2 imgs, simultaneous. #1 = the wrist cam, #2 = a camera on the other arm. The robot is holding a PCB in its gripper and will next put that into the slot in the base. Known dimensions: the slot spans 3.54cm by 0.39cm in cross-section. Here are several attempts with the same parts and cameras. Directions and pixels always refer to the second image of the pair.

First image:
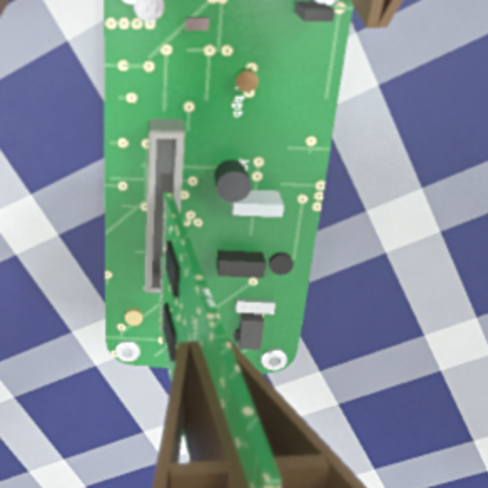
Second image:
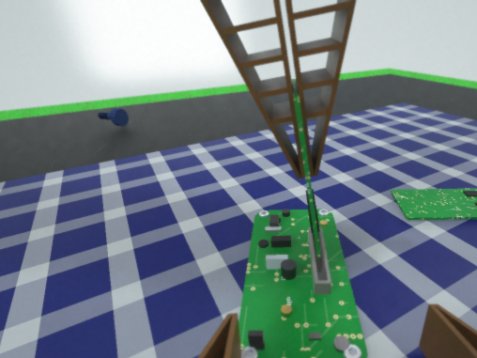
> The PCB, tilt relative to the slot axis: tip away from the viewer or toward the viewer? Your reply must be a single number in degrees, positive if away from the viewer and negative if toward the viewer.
2
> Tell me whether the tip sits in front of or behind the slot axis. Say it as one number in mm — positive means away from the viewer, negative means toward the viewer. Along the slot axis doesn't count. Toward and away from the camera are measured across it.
9
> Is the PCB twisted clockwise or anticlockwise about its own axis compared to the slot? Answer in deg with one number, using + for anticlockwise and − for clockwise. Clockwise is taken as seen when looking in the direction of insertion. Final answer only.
0
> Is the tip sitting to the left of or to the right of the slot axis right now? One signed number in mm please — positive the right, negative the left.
-2
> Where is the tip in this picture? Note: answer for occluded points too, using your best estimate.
(315, 233)
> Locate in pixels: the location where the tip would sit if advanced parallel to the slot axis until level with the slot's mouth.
(315, 239)
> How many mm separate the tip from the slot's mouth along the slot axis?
3 mm

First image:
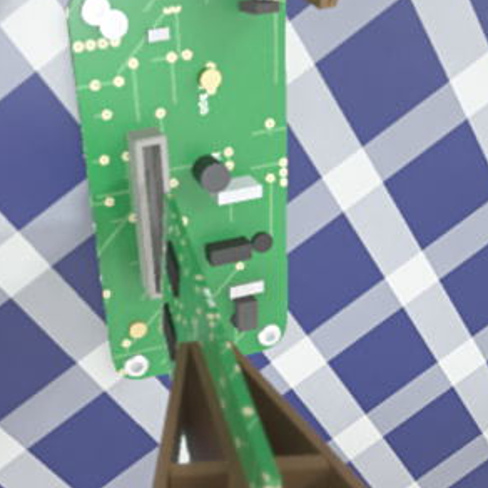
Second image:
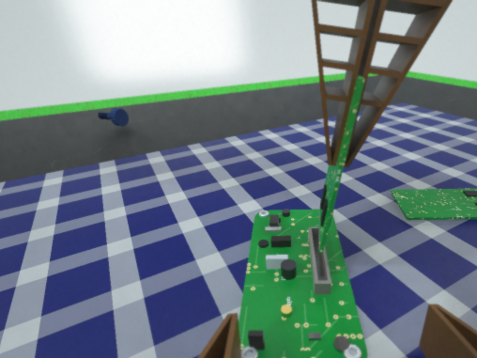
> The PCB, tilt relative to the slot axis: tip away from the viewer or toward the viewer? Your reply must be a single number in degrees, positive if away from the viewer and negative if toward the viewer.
-4
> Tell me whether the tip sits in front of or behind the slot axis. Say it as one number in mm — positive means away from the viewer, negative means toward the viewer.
6
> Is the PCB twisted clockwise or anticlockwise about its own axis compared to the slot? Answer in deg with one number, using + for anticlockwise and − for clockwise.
-6
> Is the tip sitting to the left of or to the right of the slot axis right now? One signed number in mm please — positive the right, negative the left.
0
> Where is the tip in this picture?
(320, 231)
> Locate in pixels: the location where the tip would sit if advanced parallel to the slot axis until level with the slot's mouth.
(319, 242)
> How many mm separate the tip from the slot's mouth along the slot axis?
7 mm

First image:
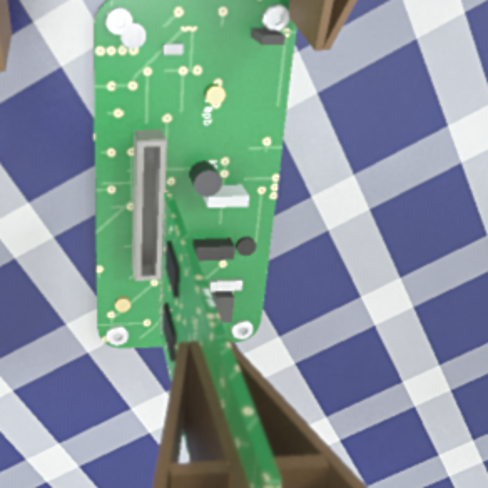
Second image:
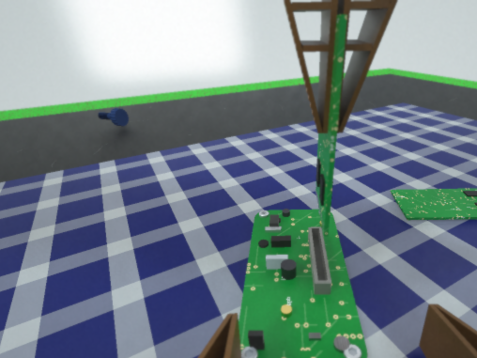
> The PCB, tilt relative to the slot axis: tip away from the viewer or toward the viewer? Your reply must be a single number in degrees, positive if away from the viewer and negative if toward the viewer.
0
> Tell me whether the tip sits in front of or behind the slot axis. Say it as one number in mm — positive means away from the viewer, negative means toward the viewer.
0
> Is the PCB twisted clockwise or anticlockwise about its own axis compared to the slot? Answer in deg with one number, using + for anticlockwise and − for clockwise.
0
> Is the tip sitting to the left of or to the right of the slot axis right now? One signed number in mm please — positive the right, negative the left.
0
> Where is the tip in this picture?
(321, 211)
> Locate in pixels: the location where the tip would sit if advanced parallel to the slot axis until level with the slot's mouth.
(318, 251)
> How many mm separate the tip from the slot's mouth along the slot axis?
22 mm

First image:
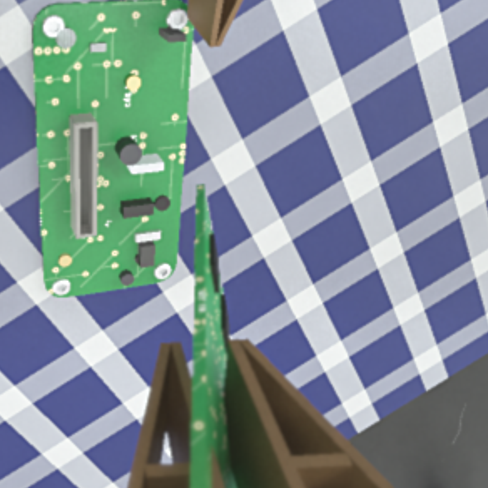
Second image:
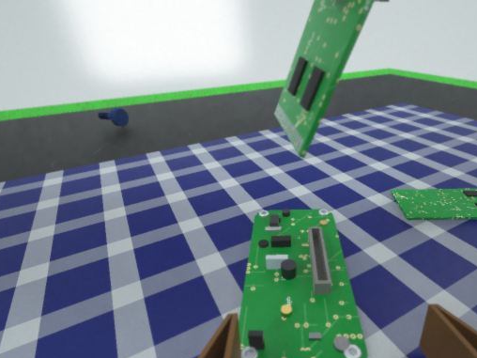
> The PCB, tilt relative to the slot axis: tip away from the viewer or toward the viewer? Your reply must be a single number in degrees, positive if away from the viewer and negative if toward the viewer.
-3
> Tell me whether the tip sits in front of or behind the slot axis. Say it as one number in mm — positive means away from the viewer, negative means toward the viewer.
-13
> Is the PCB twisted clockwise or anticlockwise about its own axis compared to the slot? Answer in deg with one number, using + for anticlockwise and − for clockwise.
13
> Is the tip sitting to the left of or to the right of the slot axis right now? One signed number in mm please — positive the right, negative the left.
-12
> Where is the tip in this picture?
(287, 133)
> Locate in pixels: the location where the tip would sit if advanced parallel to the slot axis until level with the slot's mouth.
(289, 271)
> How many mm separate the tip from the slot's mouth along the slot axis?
58 mm

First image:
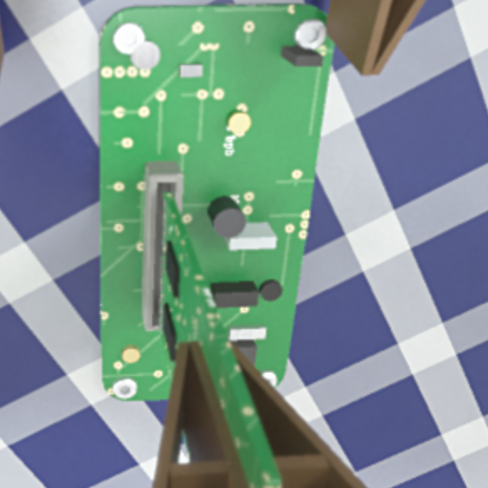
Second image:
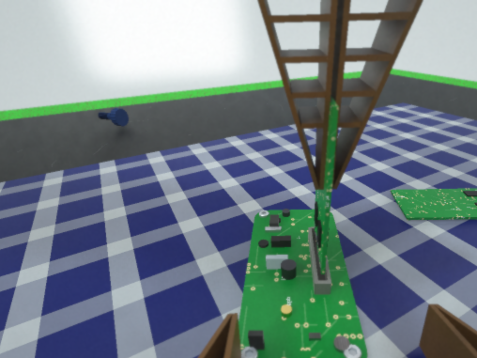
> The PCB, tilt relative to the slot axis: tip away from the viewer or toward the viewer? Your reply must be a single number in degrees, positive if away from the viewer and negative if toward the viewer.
0
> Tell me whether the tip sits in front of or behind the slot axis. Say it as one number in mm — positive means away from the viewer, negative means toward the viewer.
0
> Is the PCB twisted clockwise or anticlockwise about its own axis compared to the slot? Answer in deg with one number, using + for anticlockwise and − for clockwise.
0
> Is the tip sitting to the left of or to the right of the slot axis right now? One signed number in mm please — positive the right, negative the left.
0
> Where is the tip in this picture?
(318, 248)
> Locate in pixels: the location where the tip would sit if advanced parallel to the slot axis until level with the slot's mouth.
(318, 251)
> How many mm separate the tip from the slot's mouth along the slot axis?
2 mm
